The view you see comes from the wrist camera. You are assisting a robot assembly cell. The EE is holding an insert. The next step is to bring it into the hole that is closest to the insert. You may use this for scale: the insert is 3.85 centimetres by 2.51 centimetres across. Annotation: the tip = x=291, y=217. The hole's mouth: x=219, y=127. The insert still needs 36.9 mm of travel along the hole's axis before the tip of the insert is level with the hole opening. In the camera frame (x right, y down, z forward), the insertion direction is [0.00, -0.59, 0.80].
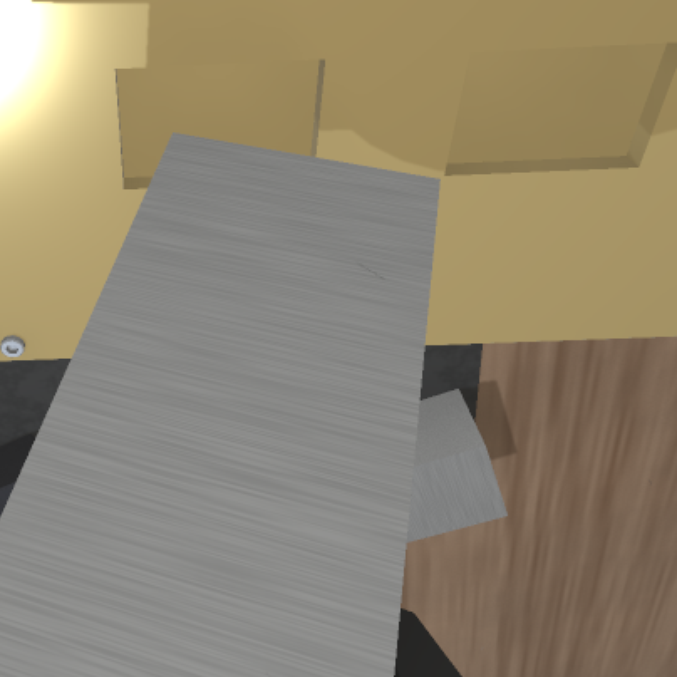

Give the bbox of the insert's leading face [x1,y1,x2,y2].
[172, 132, 440, 294]
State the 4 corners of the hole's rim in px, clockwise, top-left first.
x=115, y=69, x=325, y=59, x=313, y=181, x=123, y=189
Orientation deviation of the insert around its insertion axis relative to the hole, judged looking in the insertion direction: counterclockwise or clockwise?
clockwise
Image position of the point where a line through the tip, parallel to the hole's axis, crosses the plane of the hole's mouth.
x=261, y=117
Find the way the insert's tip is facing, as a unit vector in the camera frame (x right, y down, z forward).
[0.30, -0.73, 0.61]
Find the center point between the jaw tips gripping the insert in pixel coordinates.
x=154, y=620
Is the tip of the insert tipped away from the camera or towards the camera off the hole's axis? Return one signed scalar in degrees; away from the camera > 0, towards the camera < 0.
-8
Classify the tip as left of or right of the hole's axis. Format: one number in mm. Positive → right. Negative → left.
8.4
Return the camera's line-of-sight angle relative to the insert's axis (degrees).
44°
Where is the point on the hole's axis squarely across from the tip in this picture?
x=238, y=228
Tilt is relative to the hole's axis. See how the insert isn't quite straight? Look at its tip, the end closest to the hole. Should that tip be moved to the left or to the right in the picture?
Left
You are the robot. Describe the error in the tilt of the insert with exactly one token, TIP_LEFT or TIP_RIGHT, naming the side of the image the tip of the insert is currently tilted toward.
TIP_RIGHT
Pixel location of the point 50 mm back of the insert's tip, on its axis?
x=214, y=508
